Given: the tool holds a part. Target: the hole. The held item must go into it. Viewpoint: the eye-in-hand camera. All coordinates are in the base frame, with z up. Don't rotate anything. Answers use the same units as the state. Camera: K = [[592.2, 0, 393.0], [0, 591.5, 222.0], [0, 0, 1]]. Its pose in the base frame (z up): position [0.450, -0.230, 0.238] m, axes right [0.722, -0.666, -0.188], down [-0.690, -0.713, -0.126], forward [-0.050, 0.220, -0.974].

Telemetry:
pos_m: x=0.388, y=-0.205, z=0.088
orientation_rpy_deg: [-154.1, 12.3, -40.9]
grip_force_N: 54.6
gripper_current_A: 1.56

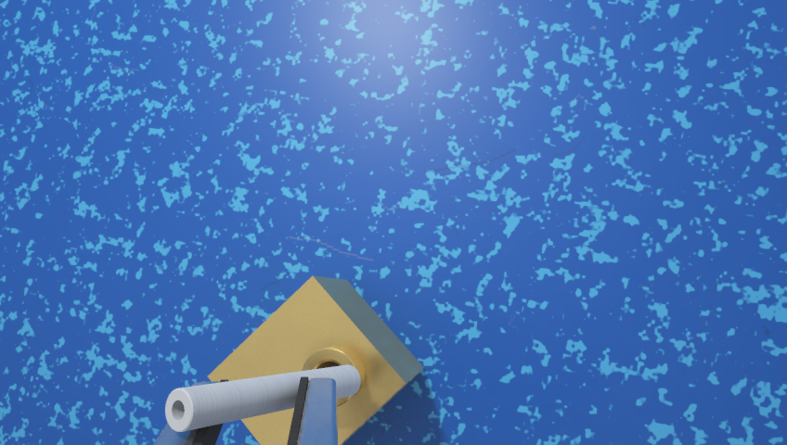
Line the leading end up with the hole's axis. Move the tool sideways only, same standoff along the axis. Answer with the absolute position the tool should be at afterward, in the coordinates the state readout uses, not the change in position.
x=0.382, y=-0.200, z=0.088
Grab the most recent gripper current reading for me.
1.56 A
